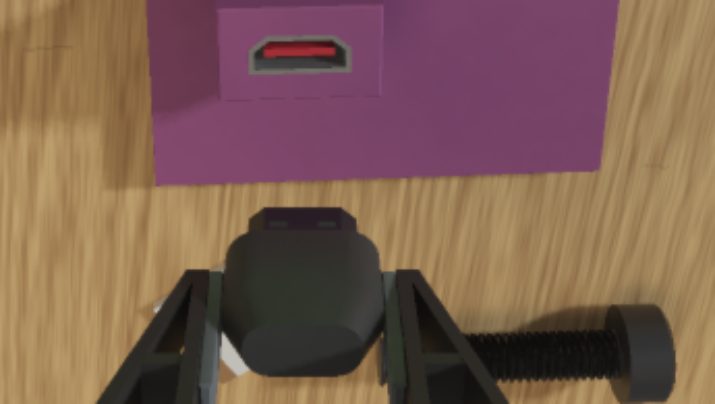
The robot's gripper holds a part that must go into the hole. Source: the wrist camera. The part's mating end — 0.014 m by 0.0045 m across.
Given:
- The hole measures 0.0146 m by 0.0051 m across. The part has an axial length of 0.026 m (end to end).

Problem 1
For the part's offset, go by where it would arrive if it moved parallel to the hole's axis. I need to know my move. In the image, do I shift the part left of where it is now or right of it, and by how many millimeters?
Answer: Right of it, 2.1 mm
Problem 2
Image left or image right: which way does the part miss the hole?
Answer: Image left
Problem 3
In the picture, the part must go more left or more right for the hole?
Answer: More right
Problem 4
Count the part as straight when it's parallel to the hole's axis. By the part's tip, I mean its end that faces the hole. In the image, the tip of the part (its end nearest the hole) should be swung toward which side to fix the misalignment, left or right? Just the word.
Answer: left
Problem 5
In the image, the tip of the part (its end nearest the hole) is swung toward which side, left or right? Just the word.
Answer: right
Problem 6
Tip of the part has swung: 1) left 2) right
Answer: 2
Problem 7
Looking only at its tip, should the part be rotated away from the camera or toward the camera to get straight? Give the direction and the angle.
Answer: Toward the camera, 5°
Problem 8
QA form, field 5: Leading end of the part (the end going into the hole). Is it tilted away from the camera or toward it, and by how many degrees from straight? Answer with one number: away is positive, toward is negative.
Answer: 5°
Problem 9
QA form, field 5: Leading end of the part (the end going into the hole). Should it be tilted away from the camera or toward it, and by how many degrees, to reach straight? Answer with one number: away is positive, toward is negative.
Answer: -5°
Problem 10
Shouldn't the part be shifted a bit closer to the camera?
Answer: No
